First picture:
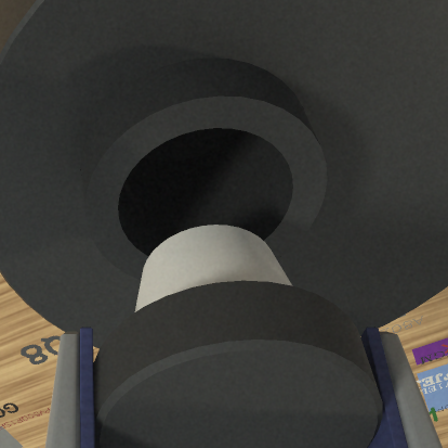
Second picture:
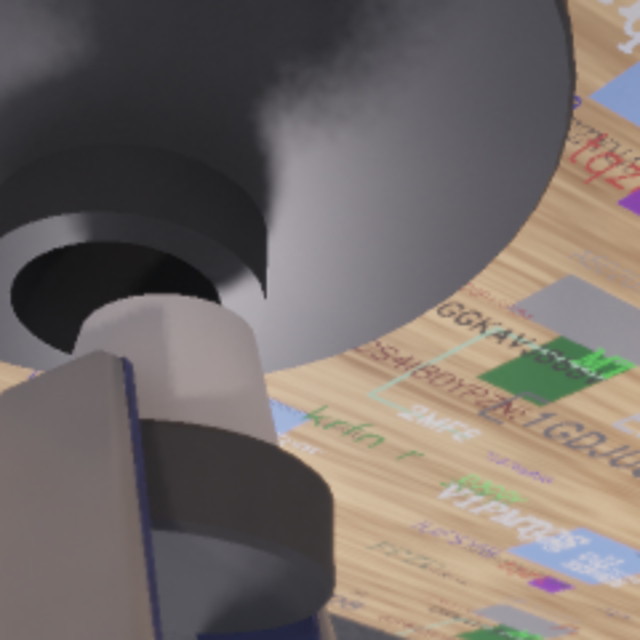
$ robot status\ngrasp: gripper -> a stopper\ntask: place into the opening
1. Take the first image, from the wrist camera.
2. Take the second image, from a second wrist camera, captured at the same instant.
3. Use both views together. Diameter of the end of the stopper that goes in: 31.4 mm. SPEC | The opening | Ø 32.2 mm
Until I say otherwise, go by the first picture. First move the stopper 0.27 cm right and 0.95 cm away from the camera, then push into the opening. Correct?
No. That move goes the wrong way. Swing the stopper's rear end 3° right, pivoting on its leading end. Move the stopper 0.27 cm right and 0.95 cm towards the camera. Then guide it straight in.
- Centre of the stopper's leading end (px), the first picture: [208, 275]
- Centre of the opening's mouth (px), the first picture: [205, 202]
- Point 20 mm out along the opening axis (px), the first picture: [225, 278]
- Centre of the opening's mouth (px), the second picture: [114, 308]
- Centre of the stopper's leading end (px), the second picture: [166, 342]
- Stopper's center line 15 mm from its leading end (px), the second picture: [160, 437]
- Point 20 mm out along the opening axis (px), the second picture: [99, 422]
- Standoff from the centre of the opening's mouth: 0.89 cm
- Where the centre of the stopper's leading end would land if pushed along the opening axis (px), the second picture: [171, 291]
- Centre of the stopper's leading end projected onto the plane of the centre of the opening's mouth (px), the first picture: [200, 243]

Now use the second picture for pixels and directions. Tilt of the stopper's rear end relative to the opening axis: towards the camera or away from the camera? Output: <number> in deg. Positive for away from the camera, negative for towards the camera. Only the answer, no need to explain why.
2

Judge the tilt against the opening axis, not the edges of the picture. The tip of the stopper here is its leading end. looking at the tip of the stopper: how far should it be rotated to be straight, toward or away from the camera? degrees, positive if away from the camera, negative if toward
+2°

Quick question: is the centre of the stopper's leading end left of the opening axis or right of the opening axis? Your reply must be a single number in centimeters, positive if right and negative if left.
0.81

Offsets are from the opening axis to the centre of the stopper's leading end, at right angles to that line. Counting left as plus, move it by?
8.1 mm

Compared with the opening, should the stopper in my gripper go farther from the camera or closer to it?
It should go farther from the camera.
